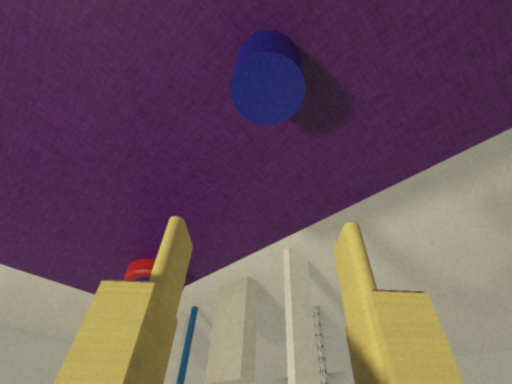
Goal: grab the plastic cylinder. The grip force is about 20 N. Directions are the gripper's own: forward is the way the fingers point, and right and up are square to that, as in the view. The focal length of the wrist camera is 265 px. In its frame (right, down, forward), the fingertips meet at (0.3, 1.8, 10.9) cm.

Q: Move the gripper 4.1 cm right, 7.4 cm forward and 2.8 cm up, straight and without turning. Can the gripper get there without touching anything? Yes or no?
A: Yes

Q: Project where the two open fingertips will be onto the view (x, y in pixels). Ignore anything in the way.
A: (287, 87) and (405, 89)
